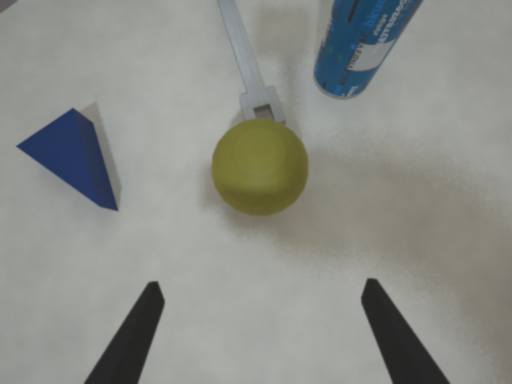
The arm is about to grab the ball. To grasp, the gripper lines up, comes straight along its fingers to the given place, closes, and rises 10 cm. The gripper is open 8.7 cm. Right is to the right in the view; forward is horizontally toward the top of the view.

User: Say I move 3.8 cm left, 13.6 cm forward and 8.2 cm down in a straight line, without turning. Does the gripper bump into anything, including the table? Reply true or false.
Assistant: true
